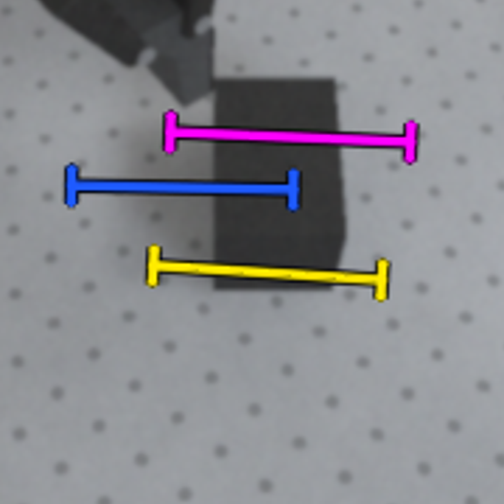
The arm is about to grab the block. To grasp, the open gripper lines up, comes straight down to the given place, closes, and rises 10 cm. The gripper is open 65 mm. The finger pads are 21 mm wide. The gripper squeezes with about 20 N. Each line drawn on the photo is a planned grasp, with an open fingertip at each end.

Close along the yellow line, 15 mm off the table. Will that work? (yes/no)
yes
